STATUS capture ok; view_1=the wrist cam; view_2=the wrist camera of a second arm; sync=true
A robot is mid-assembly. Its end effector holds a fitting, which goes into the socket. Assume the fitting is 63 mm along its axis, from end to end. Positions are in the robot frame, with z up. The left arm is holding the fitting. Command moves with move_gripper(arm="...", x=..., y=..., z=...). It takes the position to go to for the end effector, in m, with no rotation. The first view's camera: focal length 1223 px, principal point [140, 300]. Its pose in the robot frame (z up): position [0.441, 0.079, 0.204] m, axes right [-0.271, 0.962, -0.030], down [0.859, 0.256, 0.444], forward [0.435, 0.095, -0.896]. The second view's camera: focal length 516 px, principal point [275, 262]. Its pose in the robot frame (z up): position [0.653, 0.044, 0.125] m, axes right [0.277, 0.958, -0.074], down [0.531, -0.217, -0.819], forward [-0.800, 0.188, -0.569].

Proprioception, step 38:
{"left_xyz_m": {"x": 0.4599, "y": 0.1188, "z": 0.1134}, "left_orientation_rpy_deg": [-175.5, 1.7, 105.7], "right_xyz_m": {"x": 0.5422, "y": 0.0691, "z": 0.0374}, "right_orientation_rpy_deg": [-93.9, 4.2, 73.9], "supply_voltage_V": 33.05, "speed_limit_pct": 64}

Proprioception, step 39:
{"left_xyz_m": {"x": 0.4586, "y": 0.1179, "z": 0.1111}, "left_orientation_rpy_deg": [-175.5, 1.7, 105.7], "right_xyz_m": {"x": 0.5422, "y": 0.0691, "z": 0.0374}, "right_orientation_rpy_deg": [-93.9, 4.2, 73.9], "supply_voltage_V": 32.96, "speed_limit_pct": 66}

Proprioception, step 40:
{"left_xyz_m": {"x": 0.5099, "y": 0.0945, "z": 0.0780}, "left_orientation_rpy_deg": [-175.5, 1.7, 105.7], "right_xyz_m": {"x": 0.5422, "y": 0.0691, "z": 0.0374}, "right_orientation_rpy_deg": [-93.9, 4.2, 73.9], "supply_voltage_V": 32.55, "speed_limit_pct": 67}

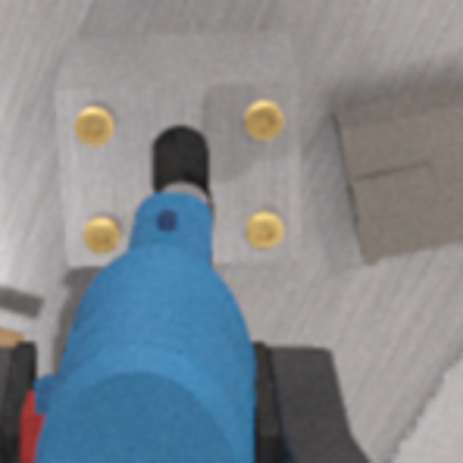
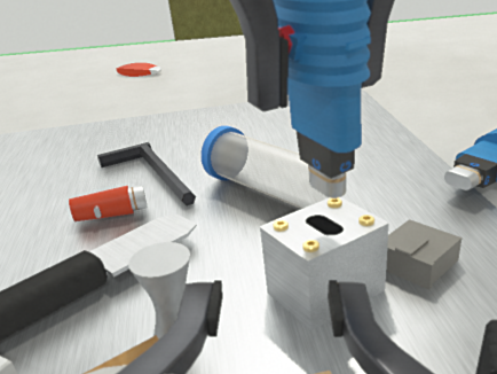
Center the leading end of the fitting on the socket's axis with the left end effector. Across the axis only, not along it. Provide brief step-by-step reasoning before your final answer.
Now at {"x": 0.5099, "y": 0.0945, "z": 0.0780}
Move by {"x": -0.0021, "y": -0.0008, "z": 0.0000}
x: 0.5099 - 0.0021 = 0.5078
y: 0.0945 - 0.0008 = 0.0937
z: 0.0780 + 0.0000 = 0.0780
Final answer: move_gripper(arm="left", x=0.5078, y=0.0937, z=0.0780)

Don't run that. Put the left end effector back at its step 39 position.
move_gripper(arm="left", x=0.4586, y=0.1179, z=0.1111)

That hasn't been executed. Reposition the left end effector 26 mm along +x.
move_gripper(arm="left", x=0.5359, y=0.0945, z=0.0780)
